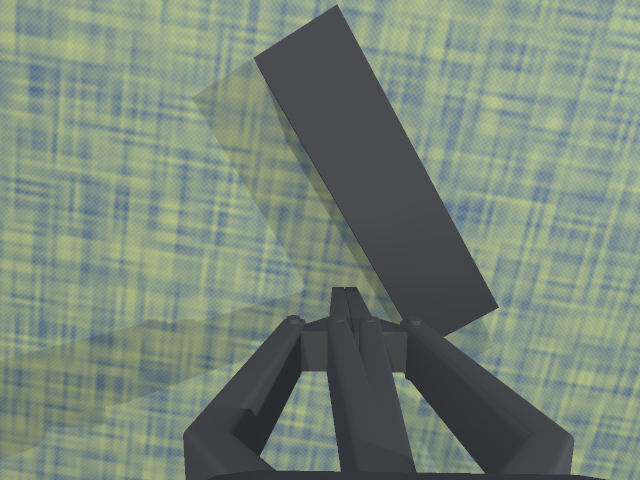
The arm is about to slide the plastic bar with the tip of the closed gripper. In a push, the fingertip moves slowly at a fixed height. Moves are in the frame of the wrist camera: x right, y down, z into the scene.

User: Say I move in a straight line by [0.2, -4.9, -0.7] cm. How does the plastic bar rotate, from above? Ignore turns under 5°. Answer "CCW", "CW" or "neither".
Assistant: neither

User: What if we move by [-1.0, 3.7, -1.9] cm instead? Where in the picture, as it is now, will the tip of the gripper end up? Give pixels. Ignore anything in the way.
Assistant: [324, 397]

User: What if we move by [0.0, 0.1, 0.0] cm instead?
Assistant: [344, 302]

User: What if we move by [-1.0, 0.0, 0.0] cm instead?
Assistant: [323, 301]

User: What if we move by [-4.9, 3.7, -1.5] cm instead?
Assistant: [234, 392]

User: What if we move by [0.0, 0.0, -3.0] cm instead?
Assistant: [350, 315]
